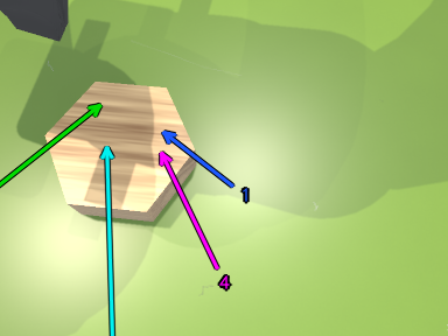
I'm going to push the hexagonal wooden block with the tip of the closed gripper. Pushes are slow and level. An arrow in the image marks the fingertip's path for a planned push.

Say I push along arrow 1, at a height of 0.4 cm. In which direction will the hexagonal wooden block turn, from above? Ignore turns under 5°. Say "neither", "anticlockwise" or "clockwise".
anticlockwise
